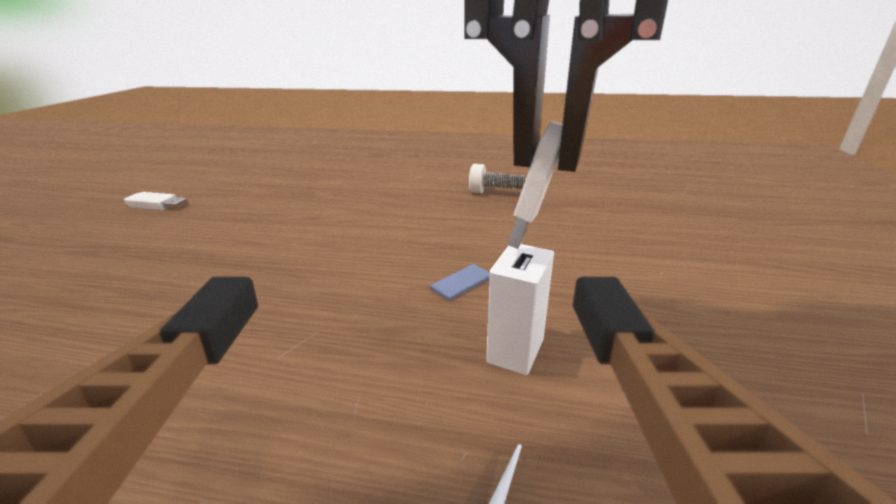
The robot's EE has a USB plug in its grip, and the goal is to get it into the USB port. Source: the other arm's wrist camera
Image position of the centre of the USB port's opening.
x=523, y=261

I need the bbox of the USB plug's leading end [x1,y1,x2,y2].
[506, 237, 523, 249]

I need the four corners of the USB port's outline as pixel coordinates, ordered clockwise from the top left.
x=521, y=252, x=534, y=255, x=524, y=270, x=511, y=267

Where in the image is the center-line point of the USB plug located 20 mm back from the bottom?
x=532, y=195

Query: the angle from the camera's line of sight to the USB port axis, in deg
60

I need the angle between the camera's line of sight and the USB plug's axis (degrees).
72

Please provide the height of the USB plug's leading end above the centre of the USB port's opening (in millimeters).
5.7

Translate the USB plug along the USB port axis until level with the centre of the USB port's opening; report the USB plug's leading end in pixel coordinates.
x=514, y=256

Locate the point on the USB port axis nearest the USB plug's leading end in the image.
x=524, y=248

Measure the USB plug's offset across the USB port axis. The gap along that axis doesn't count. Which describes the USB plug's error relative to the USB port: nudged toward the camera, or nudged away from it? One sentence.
It's nudged away from the camera.

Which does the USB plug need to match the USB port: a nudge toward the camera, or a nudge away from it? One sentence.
It needs a nudge toward the camera.

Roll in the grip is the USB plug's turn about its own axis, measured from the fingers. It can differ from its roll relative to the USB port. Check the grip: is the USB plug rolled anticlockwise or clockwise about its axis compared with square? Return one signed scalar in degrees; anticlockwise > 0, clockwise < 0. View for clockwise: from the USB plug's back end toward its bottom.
1

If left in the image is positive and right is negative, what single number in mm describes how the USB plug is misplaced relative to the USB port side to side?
+3.5 mm

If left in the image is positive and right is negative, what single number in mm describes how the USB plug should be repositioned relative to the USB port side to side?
-3.5 mm

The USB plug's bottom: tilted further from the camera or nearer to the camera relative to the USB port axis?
Nearer

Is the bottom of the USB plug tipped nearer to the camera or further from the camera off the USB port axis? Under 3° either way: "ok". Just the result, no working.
Nearer
